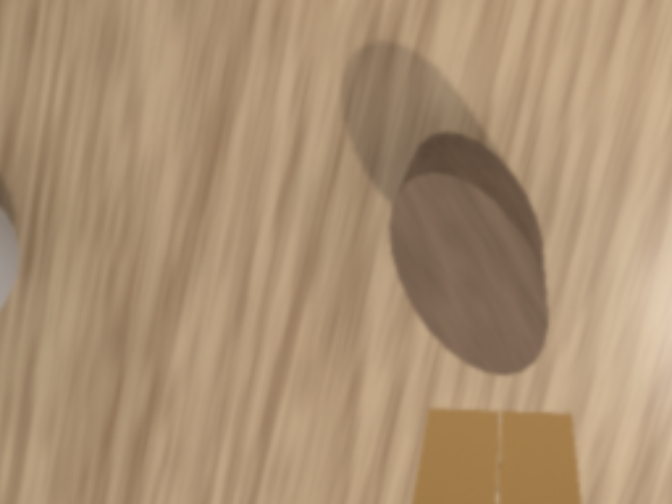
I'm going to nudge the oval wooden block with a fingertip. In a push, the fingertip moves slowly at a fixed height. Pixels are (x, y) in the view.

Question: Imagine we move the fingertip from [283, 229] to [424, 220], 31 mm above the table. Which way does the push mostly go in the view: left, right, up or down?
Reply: right

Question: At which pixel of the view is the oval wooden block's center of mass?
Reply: [473, 246]

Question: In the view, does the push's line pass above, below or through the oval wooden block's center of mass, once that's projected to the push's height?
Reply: Above it

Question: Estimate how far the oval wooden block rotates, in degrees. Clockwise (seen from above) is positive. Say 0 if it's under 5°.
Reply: 16
